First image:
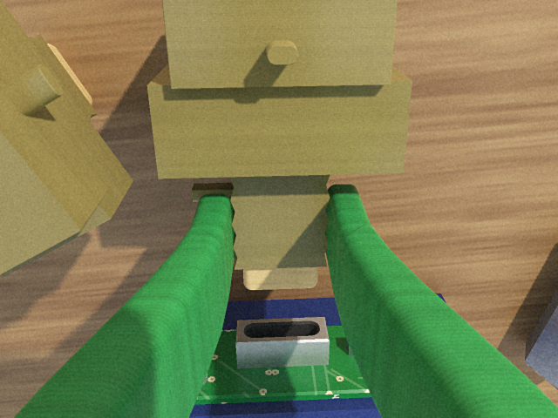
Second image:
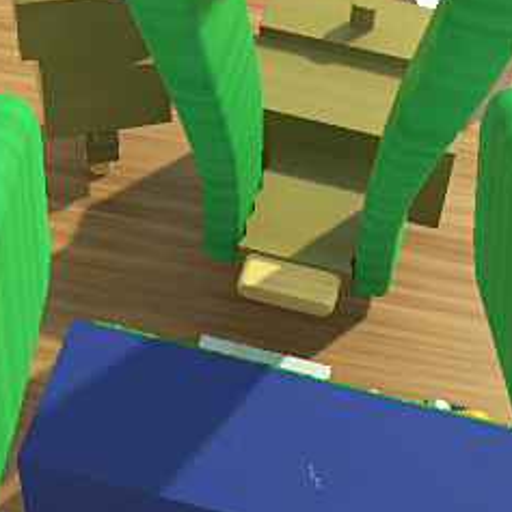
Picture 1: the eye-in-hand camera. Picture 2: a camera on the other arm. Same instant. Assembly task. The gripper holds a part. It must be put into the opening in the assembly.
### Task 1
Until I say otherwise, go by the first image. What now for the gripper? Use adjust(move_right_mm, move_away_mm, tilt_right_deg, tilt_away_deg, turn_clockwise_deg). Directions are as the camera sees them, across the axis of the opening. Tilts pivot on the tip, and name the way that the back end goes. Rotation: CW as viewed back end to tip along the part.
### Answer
adjust(0.1, 0.0, 0, 0, 0)
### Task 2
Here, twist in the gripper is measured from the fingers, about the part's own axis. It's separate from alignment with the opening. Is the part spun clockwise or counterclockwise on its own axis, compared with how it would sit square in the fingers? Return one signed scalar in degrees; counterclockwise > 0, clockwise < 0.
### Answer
1.5
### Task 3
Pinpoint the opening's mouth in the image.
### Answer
(281, 329)
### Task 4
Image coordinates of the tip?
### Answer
(280, 284)
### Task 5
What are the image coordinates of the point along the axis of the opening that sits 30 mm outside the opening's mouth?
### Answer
(279, 208)
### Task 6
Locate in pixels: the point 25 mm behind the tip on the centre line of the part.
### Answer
(279, 175)
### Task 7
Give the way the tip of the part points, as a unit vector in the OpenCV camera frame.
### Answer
[0.01, 0.90, 0.43]
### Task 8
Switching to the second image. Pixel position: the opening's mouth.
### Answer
(265, 363)
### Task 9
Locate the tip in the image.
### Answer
(283, 300)
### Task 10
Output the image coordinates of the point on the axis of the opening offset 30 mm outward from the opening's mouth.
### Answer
(310, 213)
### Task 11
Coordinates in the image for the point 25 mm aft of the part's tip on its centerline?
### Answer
(320, 181)
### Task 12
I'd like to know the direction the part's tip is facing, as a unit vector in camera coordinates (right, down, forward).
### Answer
[-0.26, 0.75, -0.61]
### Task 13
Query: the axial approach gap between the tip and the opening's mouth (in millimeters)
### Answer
12.0
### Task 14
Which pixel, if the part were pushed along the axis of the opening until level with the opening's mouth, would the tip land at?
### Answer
(265, 363)
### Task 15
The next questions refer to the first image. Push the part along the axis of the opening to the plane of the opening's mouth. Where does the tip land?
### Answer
(281, 329)
